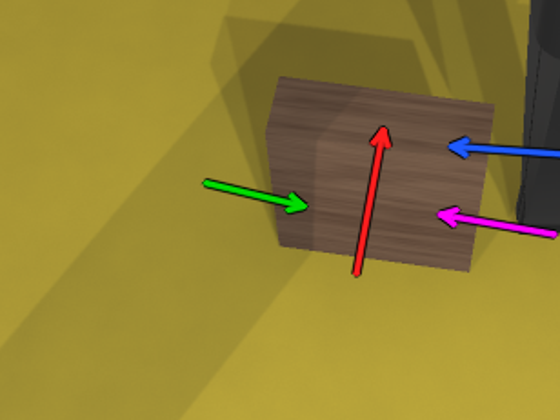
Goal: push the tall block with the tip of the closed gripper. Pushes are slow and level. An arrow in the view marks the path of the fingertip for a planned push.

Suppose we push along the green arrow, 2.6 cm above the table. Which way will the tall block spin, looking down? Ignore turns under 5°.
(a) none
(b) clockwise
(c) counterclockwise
c
